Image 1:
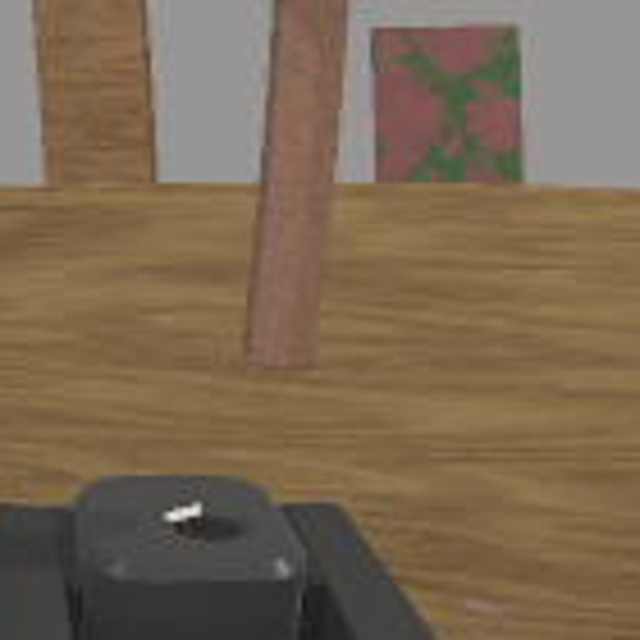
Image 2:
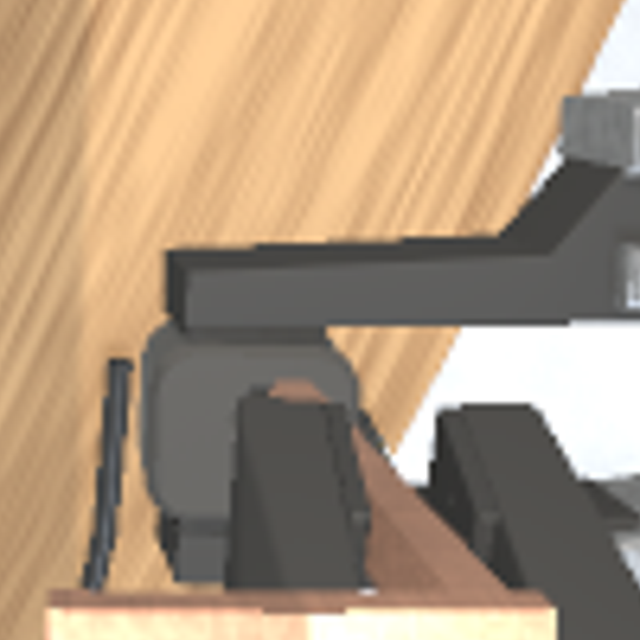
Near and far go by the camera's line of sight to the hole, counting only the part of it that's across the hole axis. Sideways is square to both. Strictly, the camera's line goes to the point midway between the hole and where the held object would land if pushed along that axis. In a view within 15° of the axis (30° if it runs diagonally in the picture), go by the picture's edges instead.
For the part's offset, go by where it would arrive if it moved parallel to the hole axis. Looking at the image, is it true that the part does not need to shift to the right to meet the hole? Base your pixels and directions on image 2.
Yes
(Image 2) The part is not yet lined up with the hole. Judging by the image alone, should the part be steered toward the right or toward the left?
Toward the left
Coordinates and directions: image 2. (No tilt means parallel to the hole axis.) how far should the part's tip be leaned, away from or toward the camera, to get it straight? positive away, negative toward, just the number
-2°
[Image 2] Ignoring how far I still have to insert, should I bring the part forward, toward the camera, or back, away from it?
I should bring it back.
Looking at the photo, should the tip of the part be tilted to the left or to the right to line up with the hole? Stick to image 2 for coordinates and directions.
To the right.
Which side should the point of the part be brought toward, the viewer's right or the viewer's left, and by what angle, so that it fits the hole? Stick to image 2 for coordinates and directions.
The viewer's right, 2°
